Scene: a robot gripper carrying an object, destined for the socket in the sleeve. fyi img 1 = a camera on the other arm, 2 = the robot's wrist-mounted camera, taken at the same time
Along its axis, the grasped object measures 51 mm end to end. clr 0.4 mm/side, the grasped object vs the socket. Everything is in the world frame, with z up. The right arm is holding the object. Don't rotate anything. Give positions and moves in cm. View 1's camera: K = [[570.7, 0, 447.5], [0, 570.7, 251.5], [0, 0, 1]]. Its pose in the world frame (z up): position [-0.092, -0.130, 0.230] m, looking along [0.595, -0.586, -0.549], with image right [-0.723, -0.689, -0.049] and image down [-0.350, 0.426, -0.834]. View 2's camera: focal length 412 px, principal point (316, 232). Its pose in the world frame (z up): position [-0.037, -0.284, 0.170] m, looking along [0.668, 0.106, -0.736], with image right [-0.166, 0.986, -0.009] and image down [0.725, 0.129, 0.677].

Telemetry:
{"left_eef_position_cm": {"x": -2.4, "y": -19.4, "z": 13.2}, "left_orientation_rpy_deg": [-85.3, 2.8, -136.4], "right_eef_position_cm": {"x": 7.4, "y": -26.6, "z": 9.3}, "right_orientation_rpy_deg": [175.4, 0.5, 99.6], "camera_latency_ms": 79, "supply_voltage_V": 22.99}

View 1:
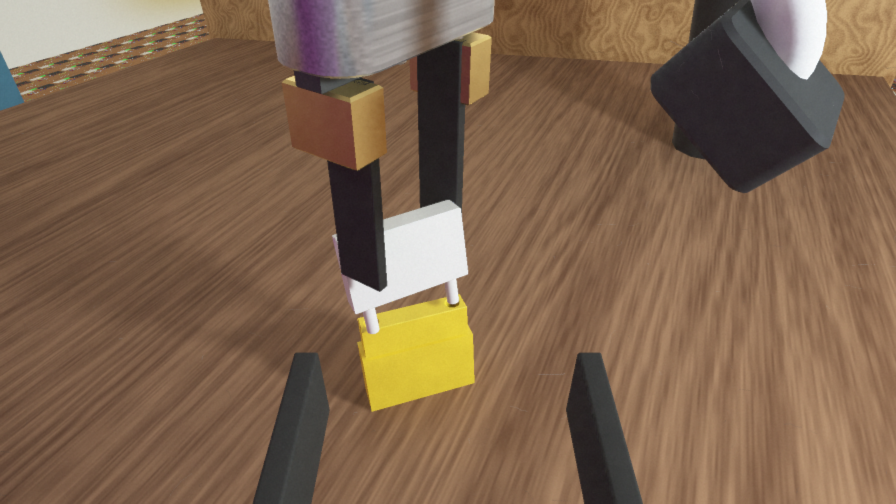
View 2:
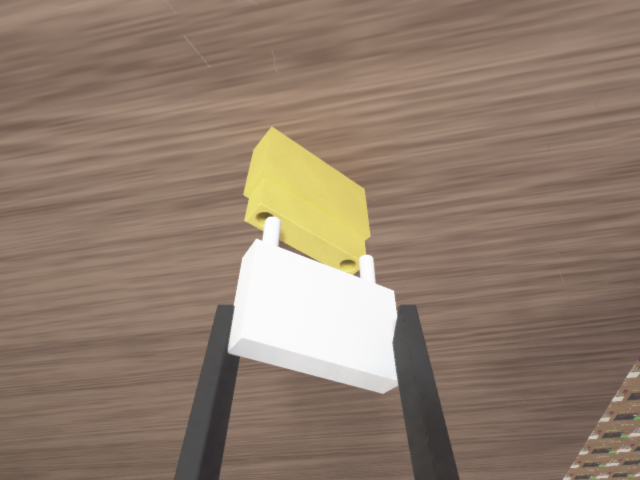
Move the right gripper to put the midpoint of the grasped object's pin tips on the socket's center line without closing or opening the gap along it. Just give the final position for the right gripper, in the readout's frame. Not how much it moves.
{"x": 8.0, "y": -27.0, "z": 9.3}
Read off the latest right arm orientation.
[175.4, 0.5, 99.6]
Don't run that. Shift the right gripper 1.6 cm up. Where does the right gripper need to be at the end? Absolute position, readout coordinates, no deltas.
{"x": 7.4, "y": -26.6, "z": 10.9}
